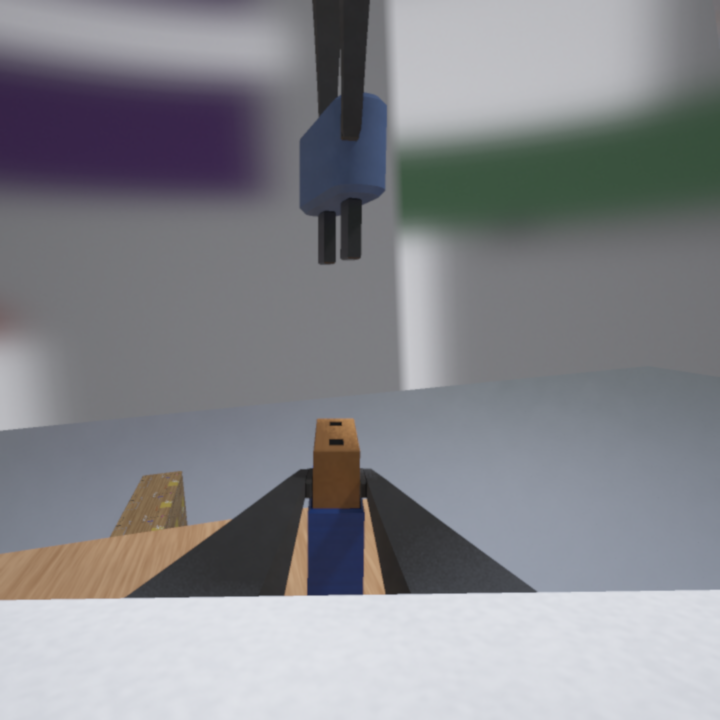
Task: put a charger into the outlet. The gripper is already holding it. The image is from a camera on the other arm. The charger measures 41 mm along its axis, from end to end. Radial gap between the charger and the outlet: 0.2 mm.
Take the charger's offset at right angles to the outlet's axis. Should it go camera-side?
No.

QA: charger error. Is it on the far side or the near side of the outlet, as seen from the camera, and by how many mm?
Near side, 3.6 mm
